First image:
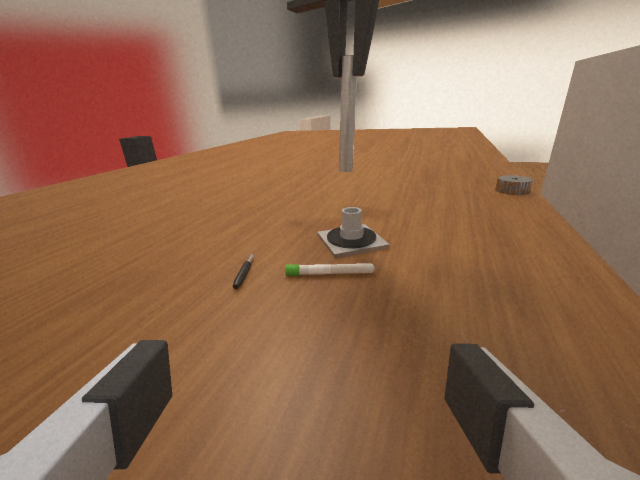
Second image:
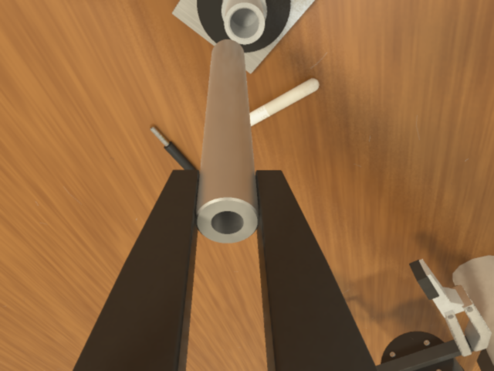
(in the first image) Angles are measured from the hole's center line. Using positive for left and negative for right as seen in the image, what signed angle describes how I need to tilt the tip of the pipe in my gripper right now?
-3°
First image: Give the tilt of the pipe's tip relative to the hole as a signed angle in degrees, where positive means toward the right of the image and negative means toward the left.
-3°
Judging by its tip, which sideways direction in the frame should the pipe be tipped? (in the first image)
Right
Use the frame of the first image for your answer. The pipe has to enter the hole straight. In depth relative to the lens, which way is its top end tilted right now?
Away from the lens
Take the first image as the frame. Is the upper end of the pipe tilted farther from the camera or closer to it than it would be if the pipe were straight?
farther
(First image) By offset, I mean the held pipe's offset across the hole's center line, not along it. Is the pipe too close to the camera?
No.
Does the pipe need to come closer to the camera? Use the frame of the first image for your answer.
Yes.
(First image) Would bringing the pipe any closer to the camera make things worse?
No
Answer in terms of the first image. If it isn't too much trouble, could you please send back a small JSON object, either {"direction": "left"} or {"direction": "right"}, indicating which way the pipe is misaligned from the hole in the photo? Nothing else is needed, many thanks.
{"direction": "left"}
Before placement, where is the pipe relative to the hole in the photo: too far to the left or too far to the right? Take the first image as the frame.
It's too far to the left.
